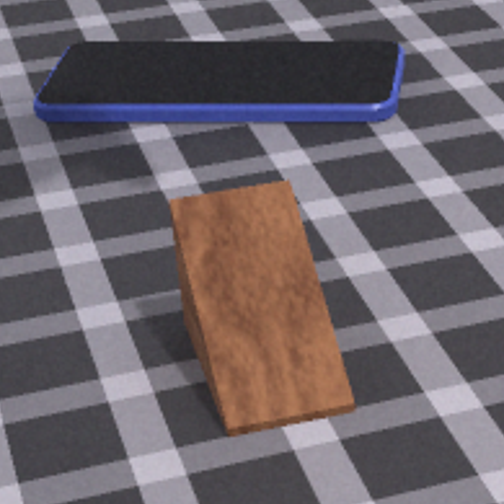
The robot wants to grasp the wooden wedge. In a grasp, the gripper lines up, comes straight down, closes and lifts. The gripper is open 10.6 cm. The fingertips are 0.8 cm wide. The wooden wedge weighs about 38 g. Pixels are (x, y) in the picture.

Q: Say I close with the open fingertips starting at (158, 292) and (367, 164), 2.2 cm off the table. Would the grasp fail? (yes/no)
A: yes
